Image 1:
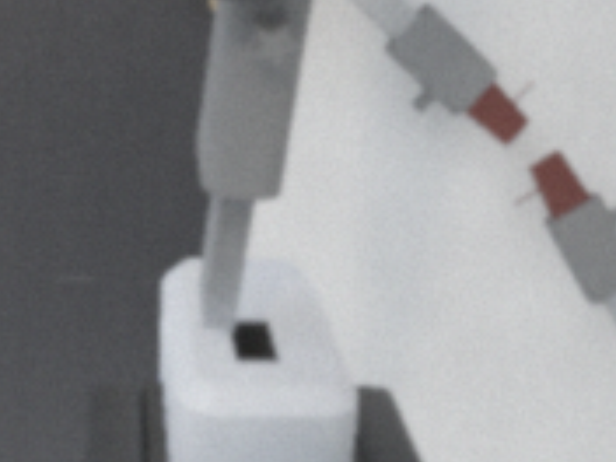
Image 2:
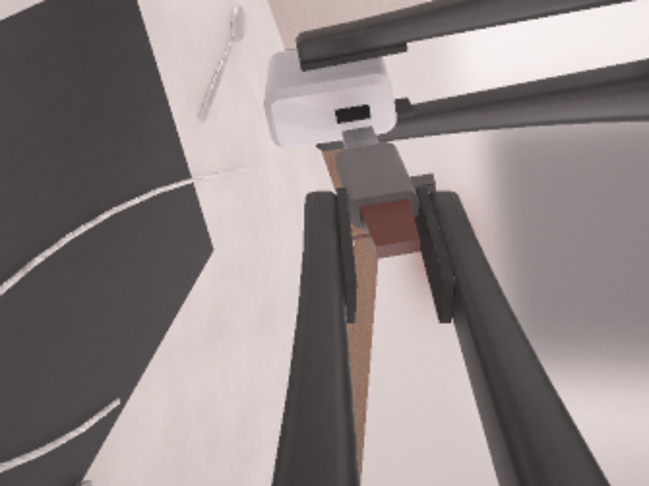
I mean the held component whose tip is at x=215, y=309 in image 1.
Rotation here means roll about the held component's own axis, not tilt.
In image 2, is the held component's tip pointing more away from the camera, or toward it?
Away
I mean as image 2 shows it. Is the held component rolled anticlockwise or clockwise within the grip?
Anticlockwise
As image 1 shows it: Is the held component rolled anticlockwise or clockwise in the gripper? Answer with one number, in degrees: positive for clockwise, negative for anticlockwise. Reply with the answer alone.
-9
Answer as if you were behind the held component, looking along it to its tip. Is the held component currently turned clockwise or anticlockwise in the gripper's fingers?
Anticlockwise
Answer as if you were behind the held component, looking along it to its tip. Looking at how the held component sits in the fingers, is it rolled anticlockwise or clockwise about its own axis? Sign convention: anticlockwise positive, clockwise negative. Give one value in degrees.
9
